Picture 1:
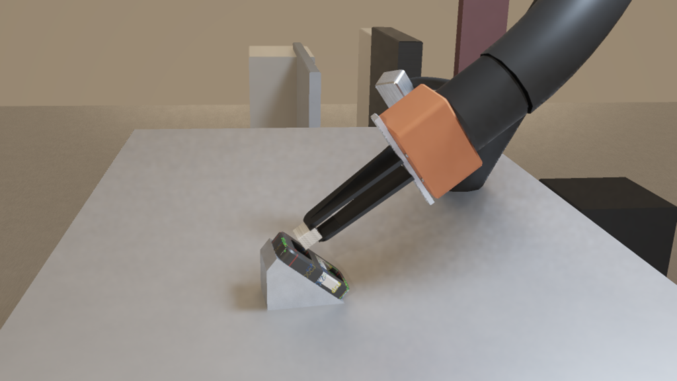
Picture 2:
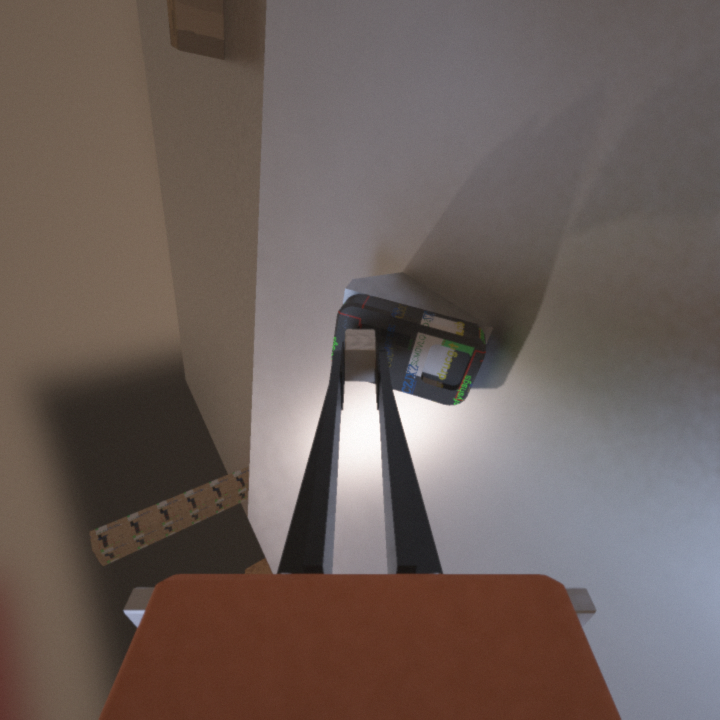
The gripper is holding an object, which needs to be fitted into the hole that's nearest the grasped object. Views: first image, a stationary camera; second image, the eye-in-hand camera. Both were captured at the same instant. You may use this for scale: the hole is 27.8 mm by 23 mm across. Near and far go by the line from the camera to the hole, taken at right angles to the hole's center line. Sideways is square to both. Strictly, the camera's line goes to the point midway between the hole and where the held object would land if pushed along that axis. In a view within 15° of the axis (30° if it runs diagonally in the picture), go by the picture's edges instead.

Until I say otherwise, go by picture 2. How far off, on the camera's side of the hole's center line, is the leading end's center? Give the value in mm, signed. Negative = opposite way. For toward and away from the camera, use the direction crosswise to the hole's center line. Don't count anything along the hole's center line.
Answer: 1.5
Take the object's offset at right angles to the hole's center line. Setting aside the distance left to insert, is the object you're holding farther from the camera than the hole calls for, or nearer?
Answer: Nearer
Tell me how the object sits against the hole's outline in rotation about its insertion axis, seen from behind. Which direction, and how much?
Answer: Counterclockwise, 7.9 degrees
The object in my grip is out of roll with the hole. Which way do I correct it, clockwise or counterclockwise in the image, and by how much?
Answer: Clockwise, by 7.9°.
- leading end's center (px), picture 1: (299, 240)
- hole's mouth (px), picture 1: (301, 249)
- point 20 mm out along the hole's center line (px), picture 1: (313, 234)
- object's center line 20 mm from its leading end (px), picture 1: (315, 228)
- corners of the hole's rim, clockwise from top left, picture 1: (290, 238), (307, 250), (312, 261), (294, 249)
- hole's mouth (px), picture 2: (373, 347)
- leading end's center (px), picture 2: (359, 345)
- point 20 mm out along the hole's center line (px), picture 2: (364, 366)
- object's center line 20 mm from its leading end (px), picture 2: (359, 365)
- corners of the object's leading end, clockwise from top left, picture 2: (345, 328), (375, 329), (373, 360), (345, 359)
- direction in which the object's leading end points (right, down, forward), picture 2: [0.00, -0.57, 0.82]
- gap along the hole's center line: 6.0 mm
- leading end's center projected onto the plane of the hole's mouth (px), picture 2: (362, 339)
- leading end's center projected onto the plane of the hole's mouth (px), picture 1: (295, 244)
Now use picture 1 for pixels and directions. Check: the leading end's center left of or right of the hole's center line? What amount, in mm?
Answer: left, 7.8 mm
